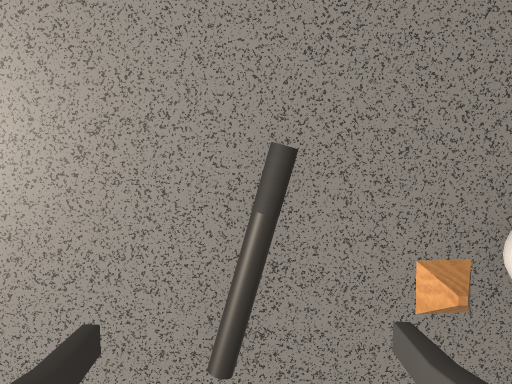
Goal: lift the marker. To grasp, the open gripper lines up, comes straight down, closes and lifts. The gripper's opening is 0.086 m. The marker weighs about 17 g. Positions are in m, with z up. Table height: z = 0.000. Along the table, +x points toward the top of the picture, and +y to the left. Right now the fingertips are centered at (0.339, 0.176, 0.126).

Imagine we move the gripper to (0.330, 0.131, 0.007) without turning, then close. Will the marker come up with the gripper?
No
